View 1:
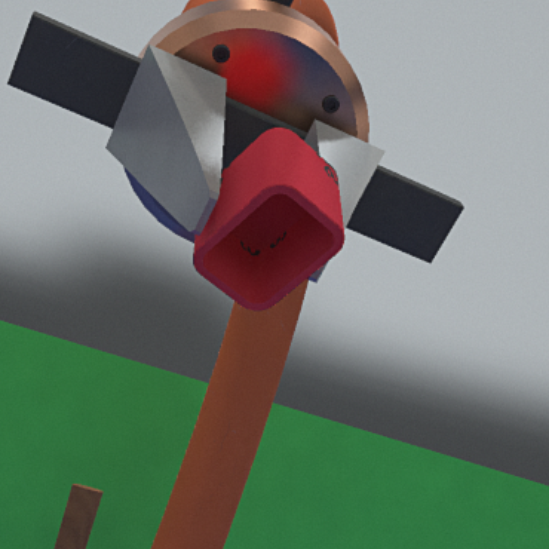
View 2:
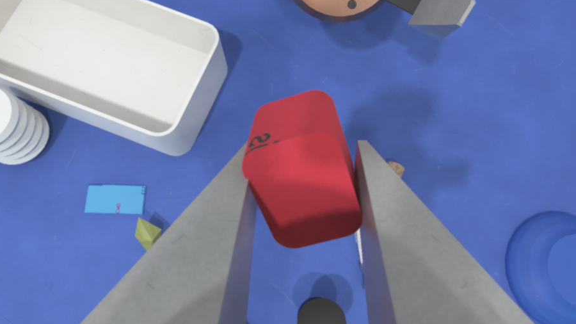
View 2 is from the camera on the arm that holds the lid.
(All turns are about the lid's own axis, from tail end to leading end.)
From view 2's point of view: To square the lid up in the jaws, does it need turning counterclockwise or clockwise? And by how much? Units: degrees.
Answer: Clockwise, 18 deg
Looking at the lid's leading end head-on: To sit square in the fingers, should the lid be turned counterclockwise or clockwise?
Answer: Counterclockwise
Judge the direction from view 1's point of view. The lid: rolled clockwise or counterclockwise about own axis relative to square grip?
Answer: Clockwise
